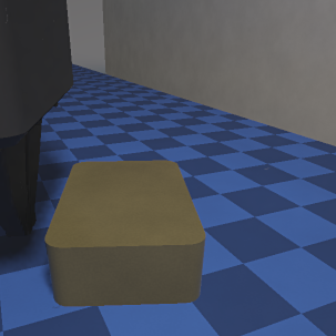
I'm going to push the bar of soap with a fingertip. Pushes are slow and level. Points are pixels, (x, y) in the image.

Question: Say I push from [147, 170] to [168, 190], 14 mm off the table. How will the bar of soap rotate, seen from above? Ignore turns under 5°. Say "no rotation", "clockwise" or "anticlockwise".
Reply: clockwise
